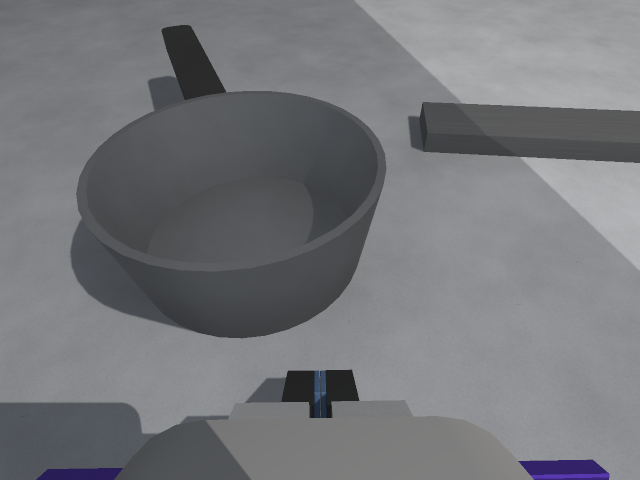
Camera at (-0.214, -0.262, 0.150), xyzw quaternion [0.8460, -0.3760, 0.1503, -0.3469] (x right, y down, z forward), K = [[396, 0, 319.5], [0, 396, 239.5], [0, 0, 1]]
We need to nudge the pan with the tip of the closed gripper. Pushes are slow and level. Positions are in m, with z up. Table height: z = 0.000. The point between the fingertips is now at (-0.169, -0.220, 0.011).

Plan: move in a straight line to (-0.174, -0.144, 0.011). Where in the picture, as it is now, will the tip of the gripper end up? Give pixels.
(184, 283)

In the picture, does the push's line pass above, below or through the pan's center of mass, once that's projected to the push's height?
Below it

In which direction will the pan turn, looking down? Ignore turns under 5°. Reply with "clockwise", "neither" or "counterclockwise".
clockwise

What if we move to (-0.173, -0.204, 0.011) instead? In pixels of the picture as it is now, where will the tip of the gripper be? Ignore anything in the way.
(282, 367)

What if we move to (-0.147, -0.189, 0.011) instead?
(301, 301)

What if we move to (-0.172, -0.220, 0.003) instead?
(315, 403)

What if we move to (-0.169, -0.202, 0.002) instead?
(285, 368)

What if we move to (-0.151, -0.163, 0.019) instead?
(251, 265)

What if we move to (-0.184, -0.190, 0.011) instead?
(234, 363)
